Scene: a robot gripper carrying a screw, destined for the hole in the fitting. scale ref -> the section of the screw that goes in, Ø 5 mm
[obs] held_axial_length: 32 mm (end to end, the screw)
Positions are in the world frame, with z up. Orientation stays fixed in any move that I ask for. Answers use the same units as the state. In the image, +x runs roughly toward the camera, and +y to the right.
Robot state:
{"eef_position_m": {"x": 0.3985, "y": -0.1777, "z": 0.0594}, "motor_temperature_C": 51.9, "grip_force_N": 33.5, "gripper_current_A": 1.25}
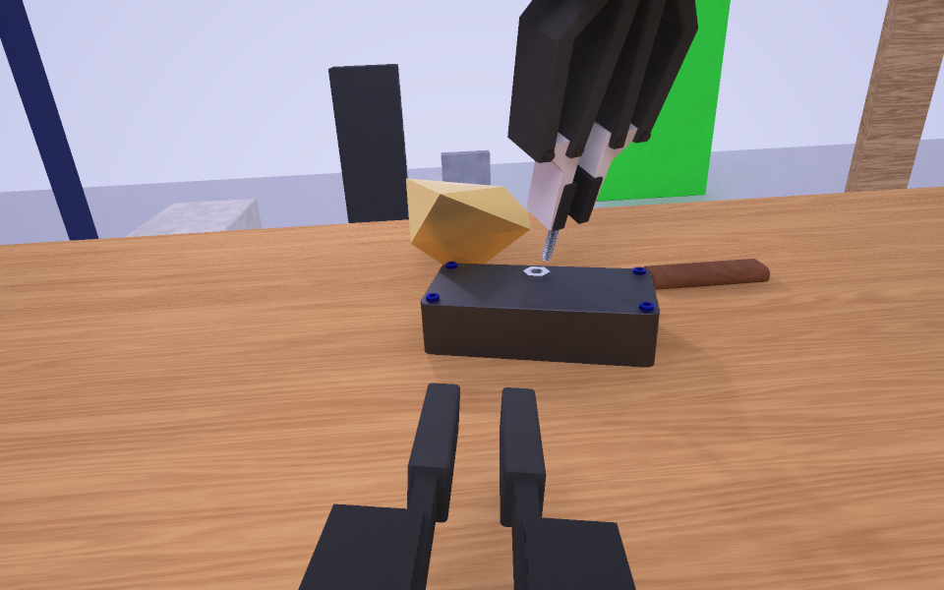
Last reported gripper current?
1.25 A

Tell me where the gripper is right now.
{"x": 0.3985, "y": -0.1777, "z": 0.0594}
